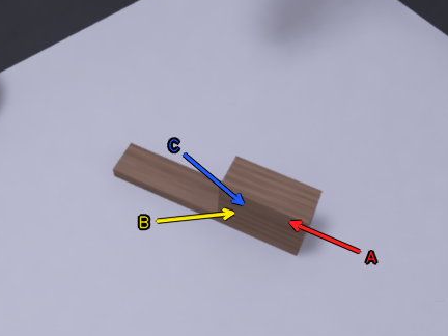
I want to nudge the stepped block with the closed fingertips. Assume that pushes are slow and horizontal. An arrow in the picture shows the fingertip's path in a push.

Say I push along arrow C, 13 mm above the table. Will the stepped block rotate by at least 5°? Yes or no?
No
